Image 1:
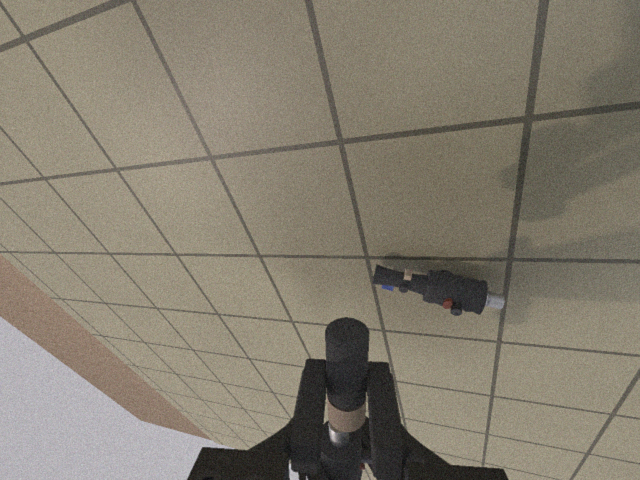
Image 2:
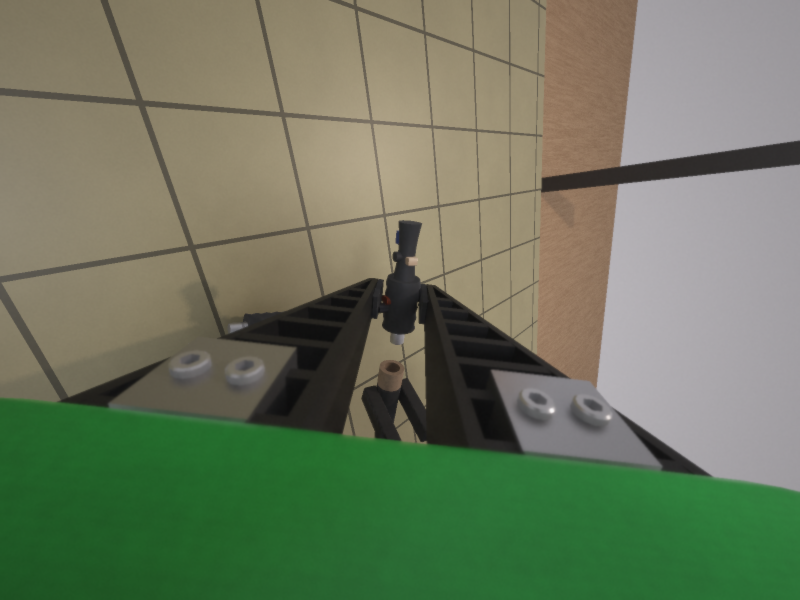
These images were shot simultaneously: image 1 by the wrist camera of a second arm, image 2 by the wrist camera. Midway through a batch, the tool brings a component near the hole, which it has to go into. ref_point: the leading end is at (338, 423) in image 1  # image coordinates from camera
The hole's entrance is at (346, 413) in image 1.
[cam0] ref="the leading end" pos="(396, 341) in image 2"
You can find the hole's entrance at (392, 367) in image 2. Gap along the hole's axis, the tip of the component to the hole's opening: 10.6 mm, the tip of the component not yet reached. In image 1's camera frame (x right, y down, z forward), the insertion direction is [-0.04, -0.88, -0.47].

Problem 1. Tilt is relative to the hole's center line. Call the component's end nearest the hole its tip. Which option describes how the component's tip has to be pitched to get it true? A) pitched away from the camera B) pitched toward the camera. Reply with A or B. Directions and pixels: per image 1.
A
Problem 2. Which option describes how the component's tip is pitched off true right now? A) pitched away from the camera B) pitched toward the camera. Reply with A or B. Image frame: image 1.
B
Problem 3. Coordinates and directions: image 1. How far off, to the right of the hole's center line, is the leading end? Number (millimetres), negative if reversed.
-2.4
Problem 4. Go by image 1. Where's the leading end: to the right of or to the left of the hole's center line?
Left
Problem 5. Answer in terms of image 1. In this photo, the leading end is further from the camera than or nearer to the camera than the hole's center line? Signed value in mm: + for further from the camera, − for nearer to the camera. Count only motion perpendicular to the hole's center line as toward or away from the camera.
3.9
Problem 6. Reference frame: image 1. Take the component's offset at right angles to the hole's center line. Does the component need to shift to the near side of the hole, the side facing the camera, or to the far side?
near
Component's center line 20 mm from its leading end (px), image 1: (341, 458)
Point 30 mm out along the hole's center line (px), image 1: (346, 471)
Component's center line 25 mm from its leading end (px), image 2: (402, 288)
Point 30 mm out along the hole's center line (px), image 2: (402, 305)
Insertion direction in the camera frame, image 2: [-0.15, 0.91, 0.40]
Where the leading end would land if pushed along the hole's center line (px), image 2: (393, 361)
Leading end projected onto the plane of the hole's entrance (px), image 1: (338, 401)
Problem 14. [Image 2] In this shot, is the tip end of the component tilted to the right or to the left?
It's tilted to the right.
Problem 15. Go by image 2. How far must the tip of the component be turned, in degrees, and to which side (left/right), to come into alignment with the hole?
2.9 degrees, left
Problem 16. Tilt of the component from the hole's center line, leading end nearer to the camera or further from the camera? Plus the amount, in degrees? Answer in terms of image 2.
0.1 deg nearer
